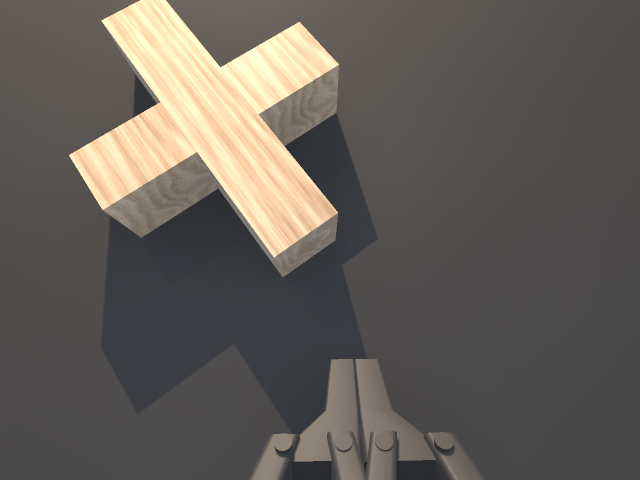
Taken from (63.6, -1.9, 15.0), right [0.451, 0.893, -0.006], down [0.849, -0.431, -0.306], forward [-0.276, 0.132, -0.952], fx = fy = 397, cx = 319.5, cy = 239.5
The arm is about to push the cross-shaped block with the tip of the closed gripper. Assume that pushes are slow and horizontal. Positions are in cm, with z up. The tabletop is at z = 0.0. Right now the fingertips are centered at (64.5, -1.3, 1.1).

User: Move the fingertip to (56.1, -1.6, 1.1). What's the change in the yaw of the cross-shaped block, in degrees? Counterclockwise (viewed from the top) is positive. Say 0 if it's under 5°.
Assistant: 0

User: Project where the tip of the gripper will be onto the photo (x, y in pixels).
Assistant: (241, 180)

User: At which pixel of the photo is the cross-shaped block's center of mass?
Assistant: (219, 131)

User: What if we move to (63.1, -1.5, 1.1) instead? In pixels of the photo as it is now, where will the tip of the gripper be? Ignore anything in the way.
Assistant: (328, 346)
